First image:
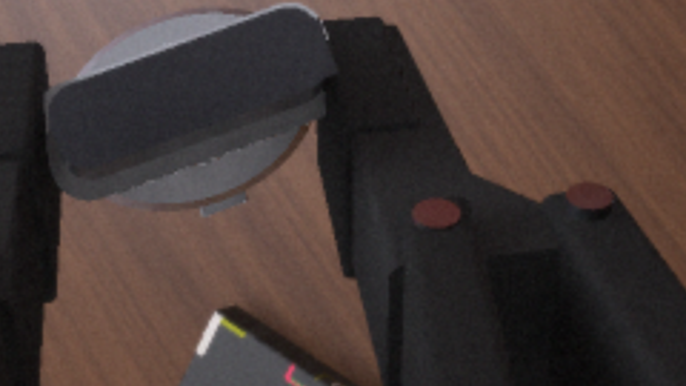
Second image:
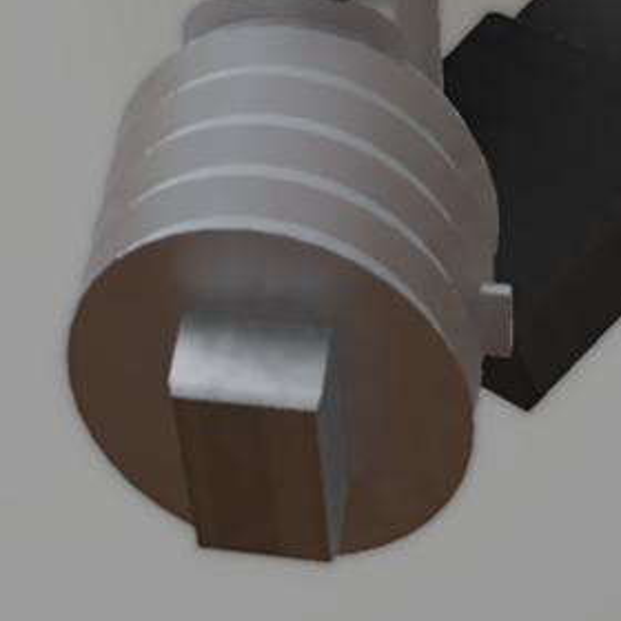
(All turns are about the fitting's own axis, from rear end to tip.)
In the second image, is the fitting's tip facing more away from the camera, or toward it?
toward

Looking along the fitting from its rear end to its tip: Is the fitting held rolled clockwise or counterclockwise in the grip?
counterclockwise

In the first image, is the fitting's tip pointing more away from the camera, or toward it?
away
